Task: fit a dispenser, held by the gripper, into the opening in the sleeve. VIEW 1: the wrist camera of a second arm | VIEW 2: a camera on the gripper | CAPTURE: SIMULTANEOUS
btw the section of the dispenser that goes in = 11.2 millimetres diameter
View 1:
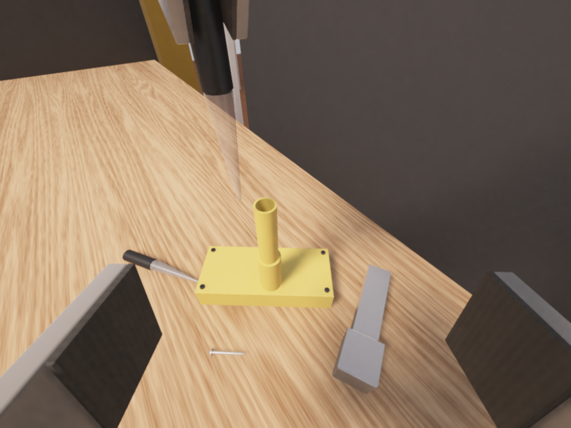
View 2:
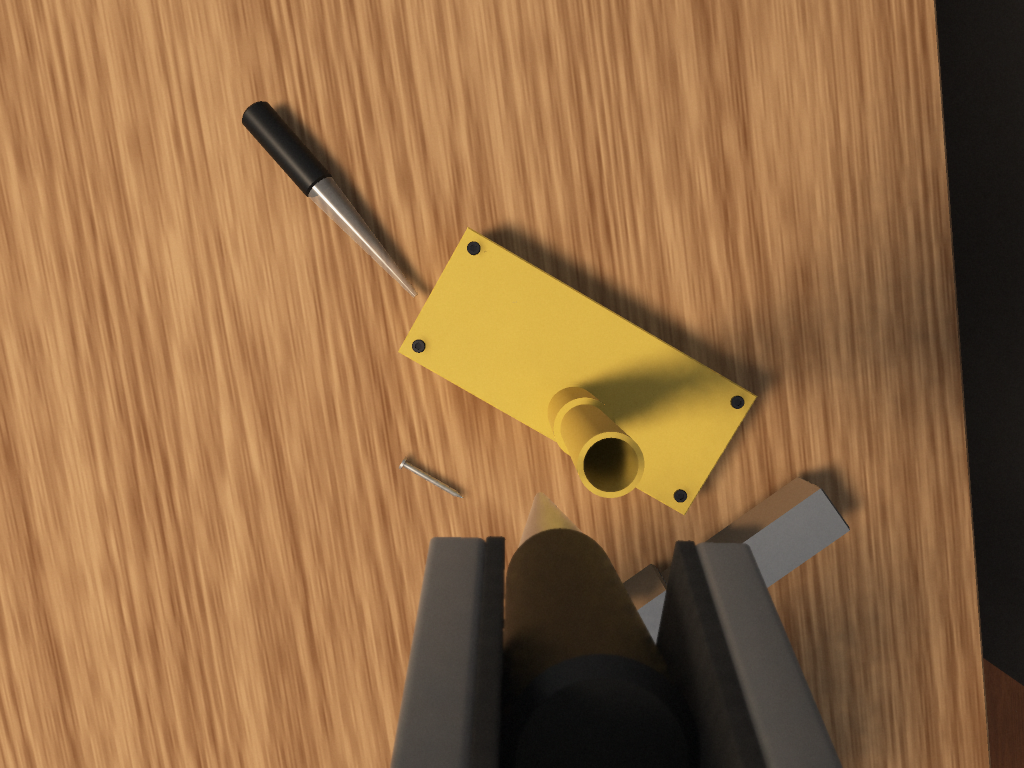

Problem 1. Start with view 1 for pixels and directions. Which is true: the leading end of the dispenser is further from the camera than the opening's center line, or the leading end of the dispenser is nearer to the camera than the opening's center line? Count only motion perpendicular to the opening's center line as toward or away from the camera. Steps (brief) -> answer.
View 1: leading end at x=239, y=199, opening at x=265, y=205
View 2: leading end at x=540, y=498, opening at x=610, y=465
Let g be the gap along the axis, d the offset away from view 1's camera, and s the offset to the right in view 1
s ≈ -13.7 mm
In view 1 it looks 4.1 mm out along the axis: 0.73 g + 0.68 d + 0.04 s = 4.1
In view 2 it looks -14.8 mm across the axis (right is positive): 0.81 d + 0.59 s = -14.8
Solving: g = 14.1 mm, d = -8.3 mm
Answer: Nearer

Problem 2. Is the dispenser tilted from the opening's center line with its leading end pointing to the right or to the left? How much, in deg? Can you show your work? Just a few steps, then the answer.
Leading end at x=239, y=199
50 mm back along its center line: x=219, y=98
If it were straight, that would be at x=222, y=101
The difference has a component of 2.8 px to the left
At about 2.63 px/mm, that's 2.8 / 2.63 = 1.1 mm
Its tail end leans asin(1.1 / 50) = 1° that way, so its leading end points to the right
Answer: 1° right

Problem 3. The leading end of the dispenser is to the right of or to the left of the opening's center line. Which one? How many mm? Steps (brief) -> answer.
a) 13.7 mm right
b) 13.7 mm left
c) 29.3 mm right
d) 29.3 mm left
Leading end at x=239, y=199, opening at x=265, y=205
Gap along the axis ≈ 14.0 mm
Pushed straight in, it lands at x=242, y=217
Its miss has a component of 23.5 px to the left
Scale that way ≈ 1.71 px/mm
Offset = 23.5 / 1.71 = 13.7 mm
Answer: b

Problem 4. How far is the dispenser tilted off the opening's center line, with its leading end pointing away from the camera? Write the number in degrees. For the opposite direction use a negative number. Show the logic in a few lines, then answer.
Leading end at x=239, y=199
50 mm back along its center line: x=219, y=98
If it were straight, that would be at x=222, y=101
The difference has a component of 3.4 px further from the camera
At about 0.93 px/mm, that's 3.4 / 0.93 = 3.7 mm
Its tail end leans asin(3.7 / 50) = 4° that way, so its leading end points nearer to the camera
Answer: -4

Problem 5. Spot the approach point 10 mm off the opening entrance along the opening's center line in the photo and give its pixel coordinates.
x=264, y=192

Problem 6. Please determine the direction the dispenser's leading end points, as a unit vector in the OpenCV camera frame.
[0.03, 0.75, 0.66]

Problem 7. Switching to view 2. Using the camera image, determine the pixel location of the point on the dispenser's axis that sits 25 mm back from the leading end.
x=547, y=526

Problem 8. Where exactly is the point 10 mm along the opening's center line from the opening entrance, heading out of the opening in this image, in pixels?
x=618, y=475

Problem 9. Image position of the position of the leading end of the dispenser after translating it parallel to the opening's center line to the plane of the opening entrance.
x=538, y=481

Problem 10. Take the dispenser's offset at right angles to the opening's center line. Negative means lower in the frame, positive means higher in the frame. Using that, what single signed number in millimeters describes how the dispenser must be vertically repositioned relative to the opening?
+3.6 mm
